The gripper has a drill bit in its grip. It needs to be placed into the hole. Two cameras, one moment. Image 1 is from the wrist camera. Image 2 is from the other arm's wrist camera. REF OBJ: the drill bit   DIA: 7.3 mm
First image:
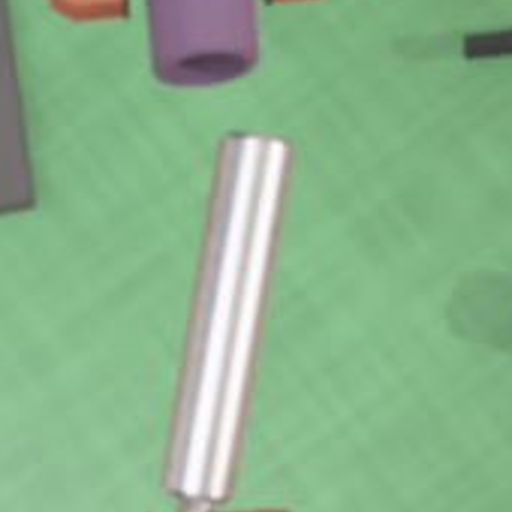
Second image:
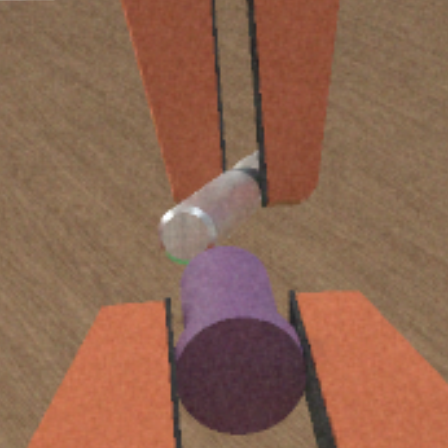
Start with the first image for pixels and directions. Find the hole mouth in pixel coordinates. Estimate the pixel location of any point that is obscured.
x=206, y=69
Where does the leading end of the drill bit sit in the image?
x=258, y=137
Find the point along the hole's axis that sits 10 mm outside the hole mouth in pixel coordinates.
x=214, y=169
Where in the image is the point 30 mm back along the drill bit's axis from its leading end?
x=202, y=453
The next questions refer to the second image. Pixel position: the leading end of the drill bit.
x=185, y=236
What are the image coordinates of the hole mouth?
x=224, y=286
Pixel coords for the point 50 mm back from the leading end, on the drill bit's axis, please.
x=254, y=180
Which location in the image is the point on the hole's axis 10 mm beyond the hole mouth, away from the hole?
x=218, y=254
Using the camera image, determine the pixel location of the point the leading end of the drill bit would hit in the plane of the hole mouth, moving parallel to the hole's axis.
x=188, y=262
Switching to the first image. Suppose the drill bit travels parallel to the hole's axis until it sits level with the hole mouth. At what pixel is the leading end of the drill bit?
x=250, y=52
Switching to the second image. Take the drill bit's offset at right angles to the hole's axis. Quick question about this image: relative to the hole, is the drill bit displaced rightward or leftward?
It's displaced leftward.
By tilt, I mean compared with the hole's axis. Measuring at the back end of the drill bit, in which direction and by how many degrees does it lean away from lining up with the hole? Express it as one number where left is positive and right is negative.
-13°
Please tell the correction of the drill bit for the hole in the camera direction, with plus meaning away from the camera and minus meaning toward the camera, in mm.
+4 mm
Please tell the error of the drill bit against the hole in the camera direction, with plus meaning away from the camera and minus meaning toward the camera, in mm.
-4 mm
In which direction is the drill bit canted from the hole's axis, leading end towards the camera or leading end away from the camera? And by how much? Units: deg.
Towards, 13°
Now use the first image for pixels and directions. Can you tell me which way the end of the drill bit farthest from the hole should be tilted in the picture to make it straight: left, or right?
Right
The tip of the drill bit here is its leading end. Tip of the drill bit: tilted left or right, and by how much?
Right by 15°
